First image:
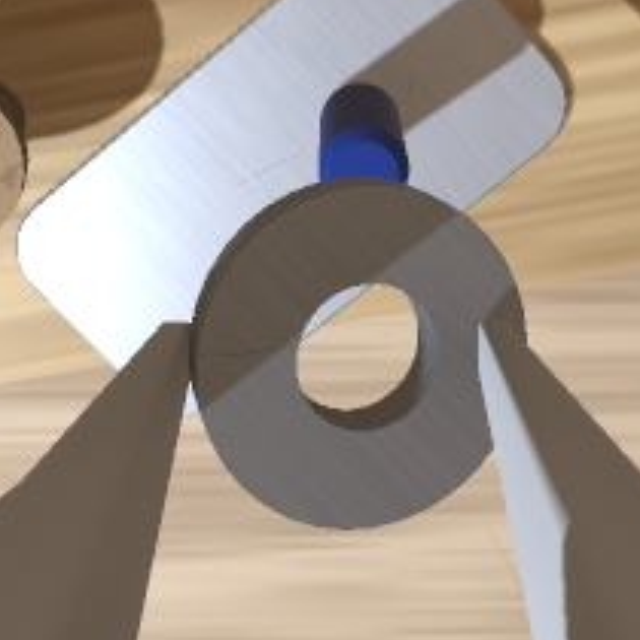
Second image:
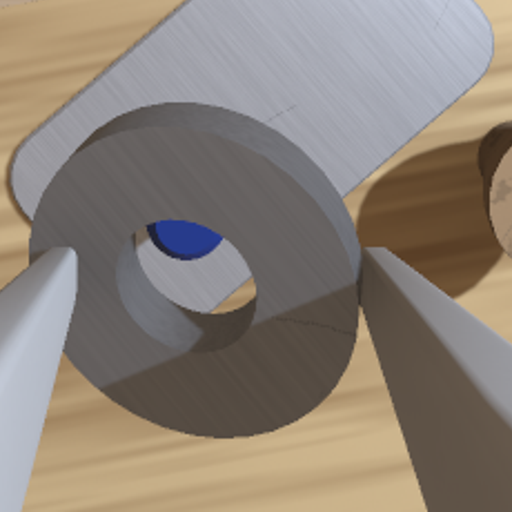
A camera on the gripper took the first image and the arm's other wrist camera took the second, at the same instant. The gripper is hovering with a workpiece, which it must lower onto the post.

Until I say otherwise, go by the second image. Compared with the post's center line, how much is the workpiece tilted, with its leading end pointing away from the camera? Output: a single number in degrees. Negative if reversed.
-11.2
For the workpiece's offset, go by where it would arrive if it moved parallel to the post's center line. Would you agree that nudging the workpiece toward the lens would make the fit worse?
Yes
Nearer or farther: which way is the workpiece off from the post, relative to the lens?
Nearer
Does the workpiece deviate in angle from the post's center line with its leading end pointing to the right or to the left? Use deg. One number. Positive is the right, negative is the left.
14.9
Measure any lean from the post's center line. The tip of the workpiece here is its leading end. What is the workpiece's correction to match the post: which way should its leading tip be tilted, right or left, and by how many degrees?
Left, 14.9 degrees
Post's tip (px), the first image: (364, 174)
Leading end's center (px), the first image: (351, 339)
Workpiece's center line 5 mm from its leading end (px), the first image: (362, 351)
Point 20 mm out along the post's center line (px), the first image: (367, 220)
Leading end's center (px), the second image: (200, 251)
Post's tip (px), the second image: (186, 223)
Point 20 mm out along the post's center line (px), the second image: (184, 274)
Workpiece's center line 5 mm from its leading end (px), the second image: (190, 274)
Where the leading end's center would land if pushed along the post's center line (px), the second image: (200, 166)
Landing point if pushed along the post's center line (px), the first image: (348, 234)
